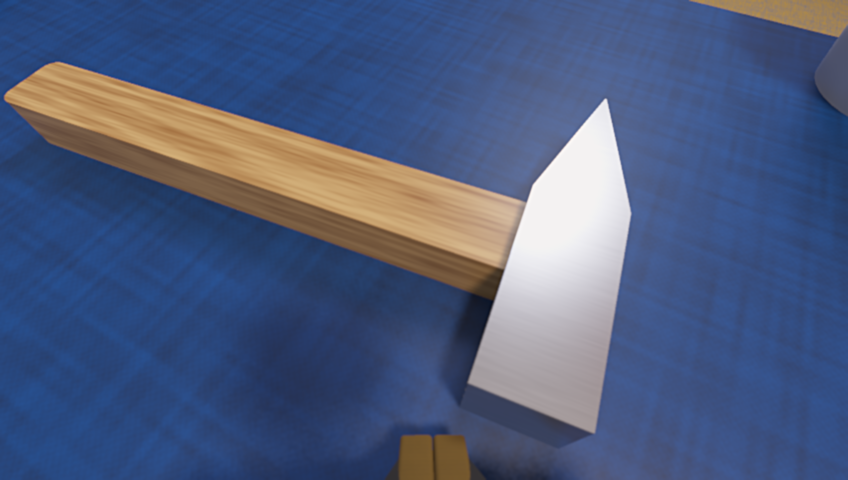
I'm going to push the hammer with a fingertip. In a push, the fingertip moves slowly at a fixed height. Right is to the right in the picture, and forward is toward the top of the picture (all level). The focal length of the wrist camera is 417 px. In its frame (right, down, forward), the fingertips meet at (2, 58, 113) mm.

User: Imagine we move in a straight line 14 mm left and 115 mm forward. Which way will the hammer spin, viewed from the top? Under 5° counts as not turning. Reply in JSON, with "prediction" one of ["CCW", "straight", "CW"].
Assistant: {"prediction": "CW"}

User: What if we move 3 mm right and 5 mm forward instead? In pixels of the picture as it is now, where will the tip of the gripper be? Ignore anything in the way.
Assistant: (444, 433)

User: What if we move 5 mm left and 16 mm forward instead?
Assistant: (414, 391)
